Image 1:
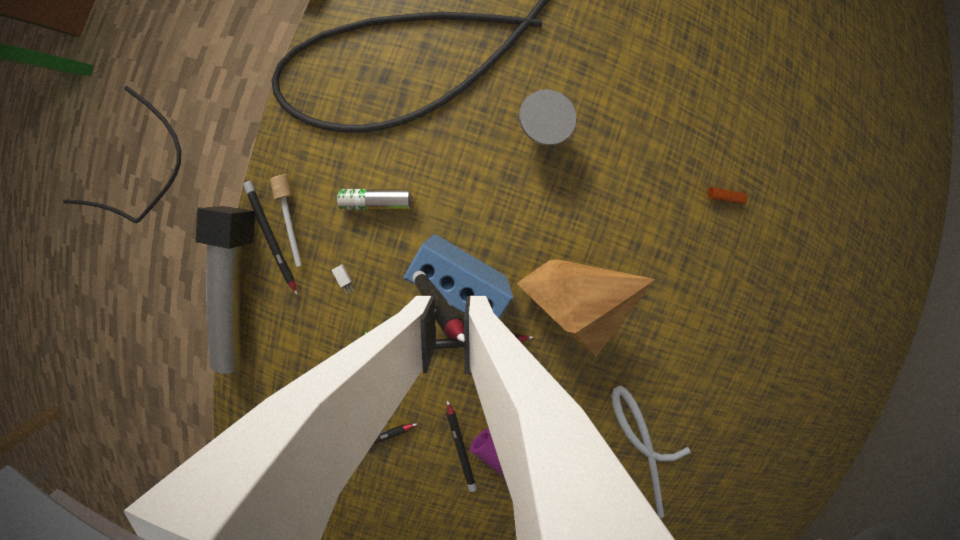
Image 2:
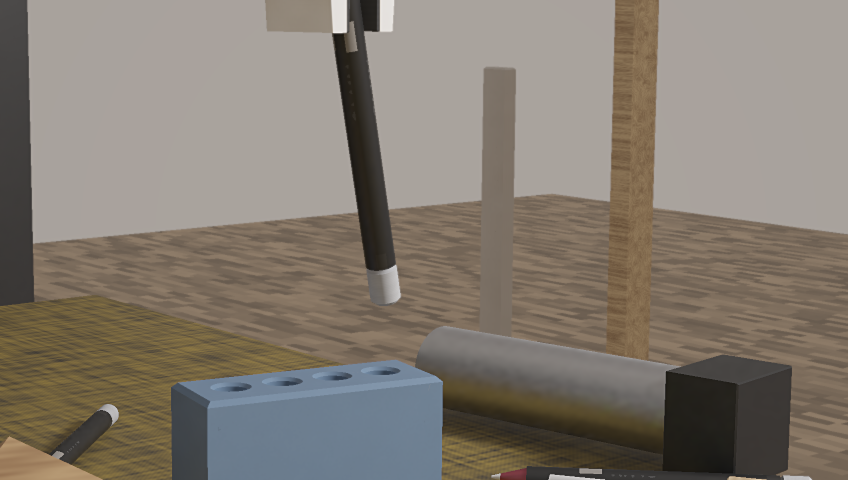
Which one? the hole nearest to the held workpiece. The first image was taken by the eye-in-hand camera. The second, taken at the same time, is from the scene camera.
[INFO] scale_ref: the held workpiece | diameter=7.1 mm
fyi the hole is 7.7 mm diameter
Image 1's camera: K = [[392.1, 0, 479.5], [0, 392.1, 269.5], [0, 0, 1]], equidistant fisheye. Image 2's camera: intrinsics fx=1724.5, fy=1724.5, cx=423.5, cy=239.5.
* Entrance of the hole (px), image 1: (427, 271)
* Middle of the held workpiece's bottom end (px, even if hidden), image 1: (419, 277)
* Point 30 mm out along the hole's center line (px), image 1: (419, 283)
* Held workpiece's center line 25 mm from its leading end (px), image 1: (426, 287)
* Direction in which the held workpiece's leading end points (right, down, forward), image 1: [-0.28, -0.16, 0.95]
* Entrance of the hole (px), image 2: (380, 370)
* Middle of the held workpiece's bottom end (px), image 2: (386, 301)
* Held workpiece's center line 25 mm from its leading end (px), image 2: (372, 202)
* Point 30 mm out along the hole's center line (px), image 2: (381, 243)
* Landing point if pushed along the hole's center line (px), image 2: (385, 369)
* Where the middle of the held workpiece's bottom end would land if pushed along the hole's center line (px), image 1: (423, 271)
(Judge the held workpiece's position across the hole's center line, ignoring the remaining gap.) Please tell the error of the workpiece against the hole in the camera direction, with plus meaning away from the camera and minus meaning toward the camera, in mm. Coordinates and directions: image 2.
+2 mm
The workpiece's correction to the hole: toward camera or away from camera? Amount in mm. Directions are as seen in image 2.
Toward camera, 2 mm.
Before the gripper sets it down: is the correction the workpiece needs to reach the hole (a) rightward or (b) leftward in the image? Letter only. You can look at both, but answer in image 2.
b
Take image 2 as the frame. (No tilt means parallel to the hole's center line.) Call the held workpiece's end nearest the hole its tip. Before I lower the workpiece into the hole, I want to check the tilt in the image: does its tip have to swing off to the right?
No
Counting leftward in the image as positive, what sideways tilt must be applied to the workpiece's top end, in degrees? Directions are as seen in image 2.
-7.7°
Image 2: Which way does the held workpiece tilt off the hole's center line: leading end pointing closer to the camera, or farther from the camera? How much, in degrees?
14.1 deg farther
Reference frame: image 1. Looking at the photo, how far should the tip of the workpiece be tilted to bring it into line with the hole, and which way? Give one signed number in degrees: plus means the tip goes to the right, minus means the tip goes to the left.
16.0°
